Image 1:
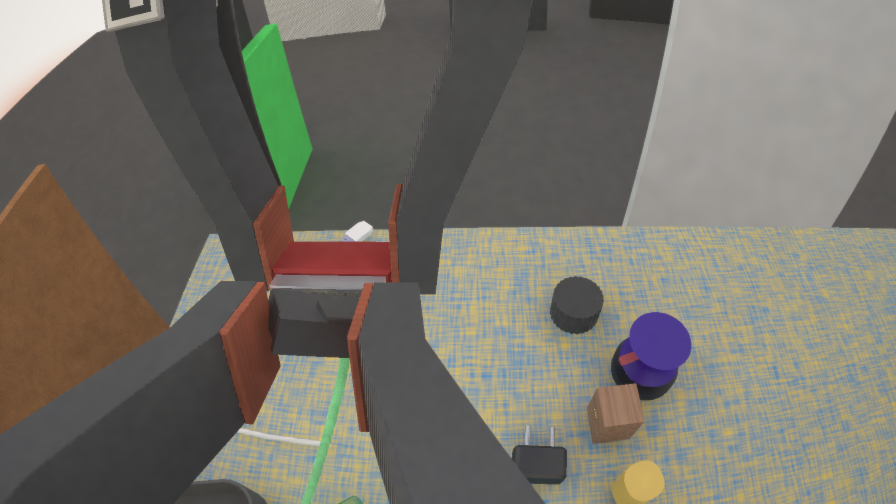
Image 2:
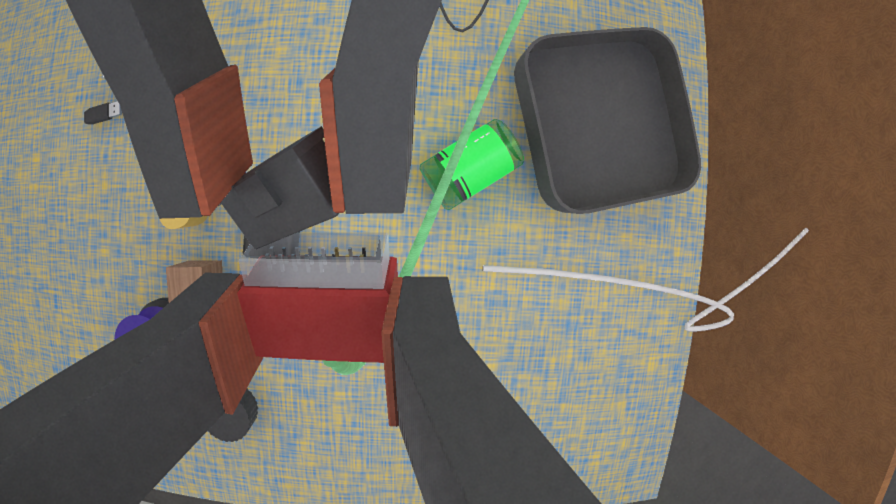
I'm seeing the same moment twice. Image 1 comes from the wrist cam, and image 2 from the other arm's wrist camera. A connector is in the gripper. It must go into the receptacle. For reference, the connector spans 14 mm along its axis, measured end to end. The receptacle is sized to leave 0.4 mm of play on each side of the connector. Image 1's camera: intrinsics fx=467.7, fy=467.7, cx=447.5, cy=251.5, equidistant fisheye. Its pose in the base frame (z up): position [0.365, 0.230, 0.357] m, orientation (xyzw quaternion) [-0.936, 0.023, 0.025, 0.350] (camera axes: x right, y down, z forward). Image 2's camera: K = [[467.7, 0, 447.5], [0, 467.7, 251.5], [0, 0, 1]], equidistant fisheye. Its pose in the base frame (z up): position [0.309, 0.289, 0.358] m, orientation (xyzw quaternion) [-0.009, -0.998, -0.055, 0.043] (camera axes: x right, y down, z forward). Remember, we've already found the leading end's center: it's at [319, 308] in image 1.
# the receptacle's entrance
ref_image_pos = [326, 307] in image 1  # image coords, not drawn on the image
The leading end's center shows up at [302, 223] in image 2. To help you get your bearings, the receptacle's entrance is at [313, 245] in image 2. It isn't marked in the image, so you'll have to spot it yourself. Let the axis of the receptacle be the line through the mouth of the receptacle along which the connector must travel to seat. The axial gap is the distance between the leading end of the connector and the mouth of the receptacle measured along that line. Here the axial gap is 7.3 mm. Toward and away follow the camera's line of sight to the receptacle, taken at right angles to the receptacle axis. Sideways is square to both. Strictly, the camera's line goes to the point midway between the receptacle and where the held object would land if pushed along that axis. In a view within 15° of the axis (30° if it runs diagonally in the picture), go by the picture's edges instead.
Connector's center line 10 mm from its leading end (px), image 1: [331, 330]
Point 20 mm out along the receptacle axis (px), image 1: [308, 353]
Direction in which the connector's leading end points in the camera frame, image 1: [-0.50, -0.41, 0.77]
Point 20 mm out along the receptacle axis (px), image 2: [302, 155]
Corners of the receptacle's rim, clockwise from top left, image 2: [260, 234], [380, 234], [375, 257], [246, 255]
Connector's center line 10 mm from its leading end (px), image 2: [273, 182]
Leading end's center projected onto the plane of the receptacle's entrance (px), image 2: [307, 255]
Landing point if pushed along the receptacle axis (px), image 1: [325, 294]

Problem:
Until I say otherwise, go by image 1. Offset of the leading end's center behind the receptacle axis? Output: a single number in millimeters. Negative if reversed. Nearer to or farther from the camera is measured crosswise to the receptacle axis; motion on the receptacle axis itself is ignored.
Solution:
-4

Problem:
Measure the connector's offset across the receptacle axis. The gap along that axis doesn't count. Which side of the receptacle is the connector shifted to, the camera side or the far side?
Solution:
The camera side, 4 mm.

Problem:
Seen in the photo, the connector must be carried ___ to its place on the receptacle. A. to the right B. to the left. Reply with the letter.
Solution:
A

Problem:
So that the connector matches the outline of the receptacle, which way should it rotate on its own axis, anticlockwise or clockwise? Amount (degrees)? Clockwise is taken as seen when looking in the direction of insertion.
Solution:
22° anticlockwise

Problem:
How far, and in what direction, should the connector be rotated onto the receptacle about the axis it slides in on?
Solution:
22 degrees counterclockwise

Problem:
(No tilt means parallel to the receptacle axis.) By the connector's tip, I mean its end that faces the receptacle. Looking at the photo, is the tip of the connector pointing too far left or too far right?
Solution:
It's pointing too far left.

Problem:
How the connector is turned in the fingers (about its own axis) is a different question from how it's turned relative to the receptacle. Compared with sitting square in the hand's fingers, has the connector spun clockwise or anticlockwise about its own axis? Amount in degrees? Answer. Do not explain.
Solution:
23° clockwise

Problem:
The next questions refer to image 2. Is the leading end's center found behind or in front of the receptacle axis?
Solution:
In front

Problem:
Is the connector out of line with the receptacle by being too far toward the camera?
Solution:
Yes
